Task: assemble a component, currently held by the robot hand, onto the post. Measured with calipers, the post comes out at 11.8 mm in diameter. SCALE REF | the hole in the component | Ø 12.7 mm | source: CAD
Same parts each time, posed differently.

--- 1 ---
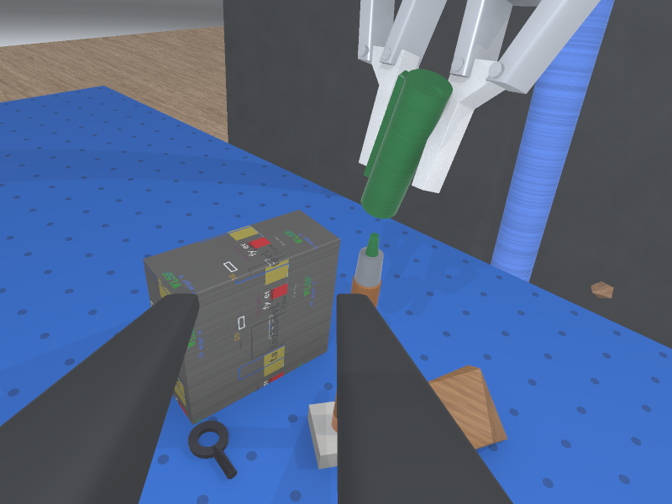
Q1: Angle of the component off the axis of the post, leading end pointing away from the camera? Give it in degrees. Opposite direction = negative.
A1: 15

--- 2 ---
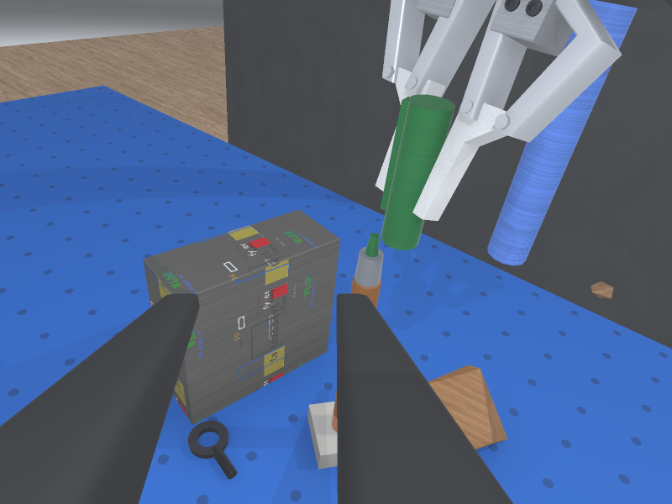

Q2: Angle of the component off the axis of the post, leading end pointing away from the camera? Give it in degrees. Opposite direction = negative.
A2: 2

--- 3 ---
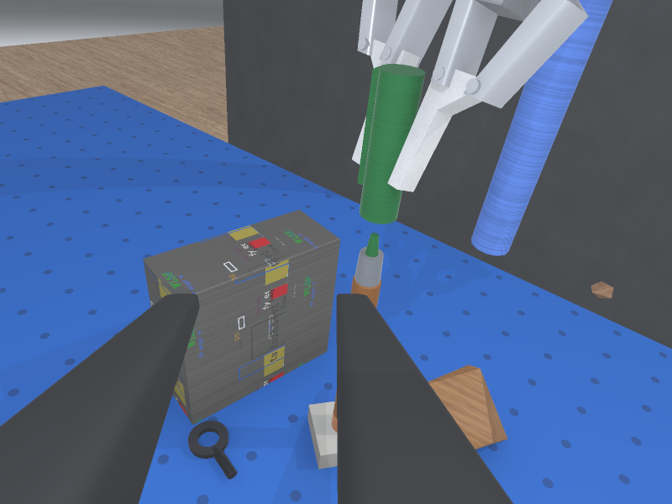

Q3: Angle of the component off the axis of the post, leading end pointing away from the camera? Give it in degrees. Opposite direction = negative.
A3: 0

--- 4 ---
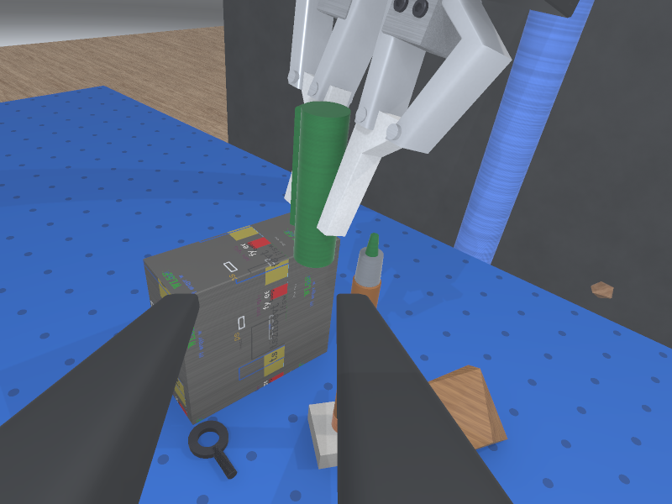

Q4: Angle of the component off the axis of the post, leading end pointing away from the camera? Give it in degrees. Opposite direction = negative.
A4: 0

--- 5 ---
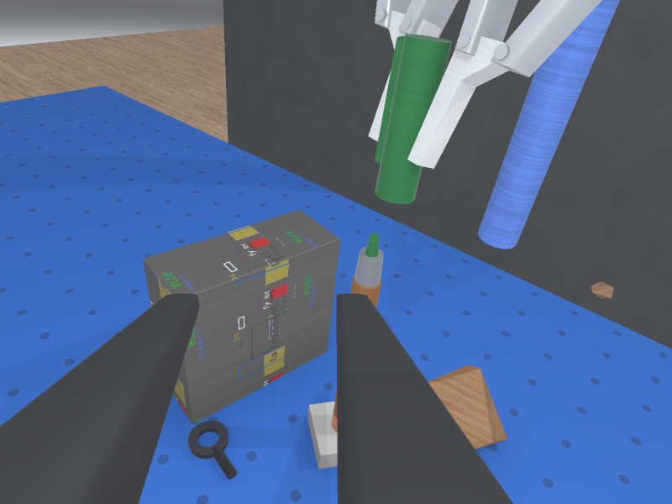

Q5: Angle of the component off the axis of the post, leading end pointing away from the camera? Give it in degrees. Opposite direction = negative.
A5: -4

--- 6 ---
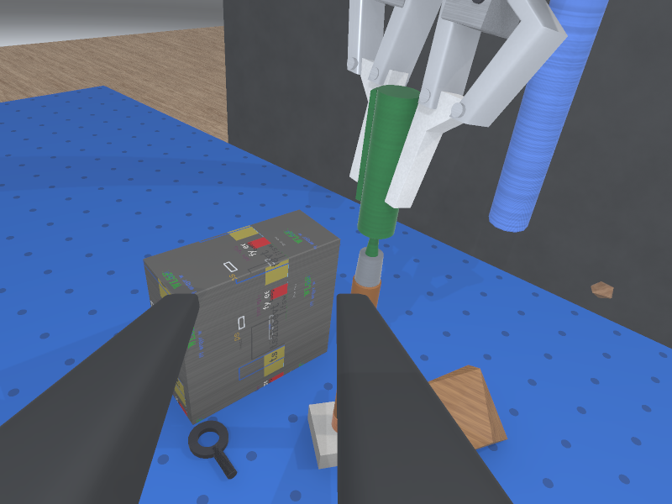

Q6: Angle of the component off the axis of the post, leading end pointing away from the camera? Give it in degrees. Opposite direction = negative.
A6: 0

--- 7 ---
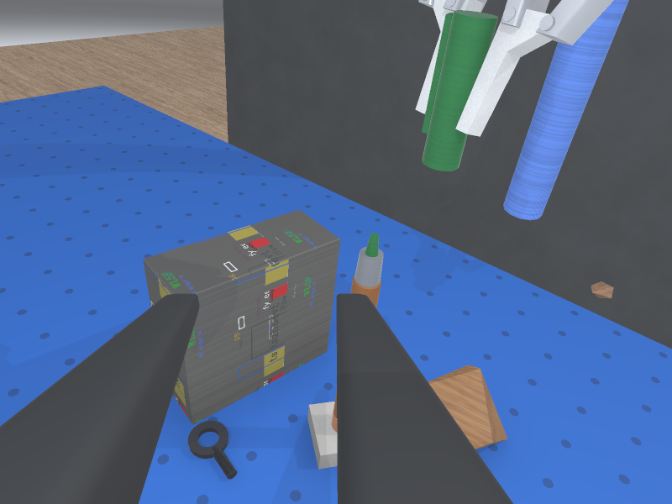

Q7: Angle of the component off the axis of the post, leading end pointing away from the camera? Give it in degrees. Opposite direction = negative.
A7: 0

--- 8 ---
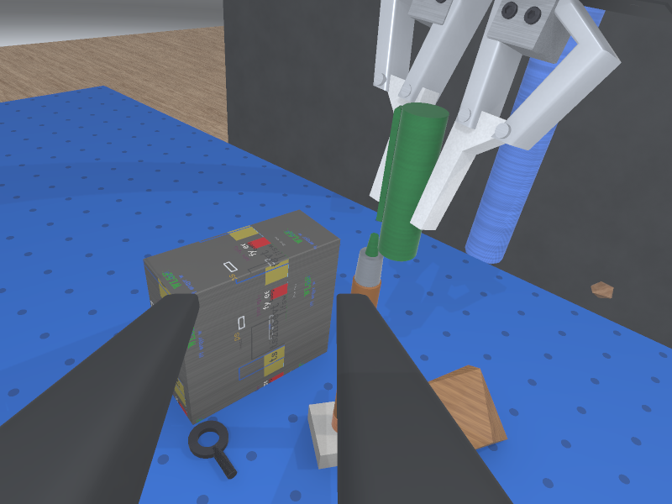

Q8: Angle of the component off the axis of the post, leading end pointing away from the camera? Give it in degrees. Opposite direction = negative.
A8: 0
